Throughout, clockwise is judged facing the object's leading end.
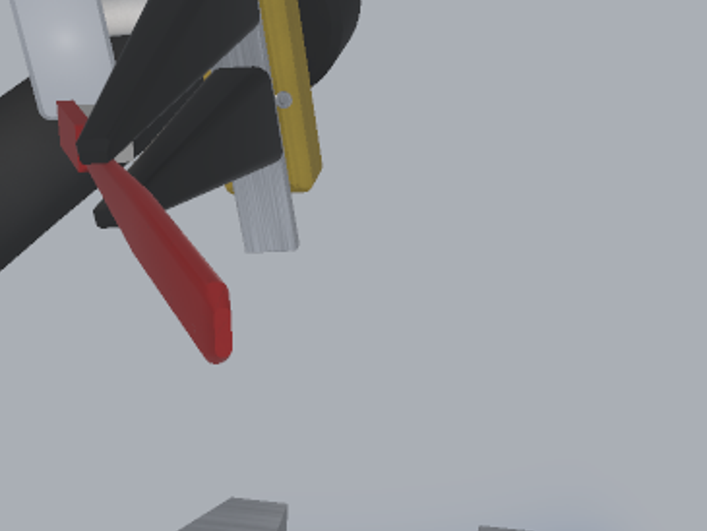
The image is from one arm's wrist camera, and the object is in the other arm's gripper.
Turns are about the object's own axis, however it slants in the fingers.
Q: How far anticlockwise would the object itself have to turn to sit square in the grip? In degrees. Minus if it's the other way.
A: 9
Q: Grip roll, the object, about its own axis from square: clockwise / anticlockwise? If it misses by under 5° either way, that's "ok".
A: Clockwise
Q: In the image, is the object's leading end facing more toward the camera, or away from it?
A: Toward
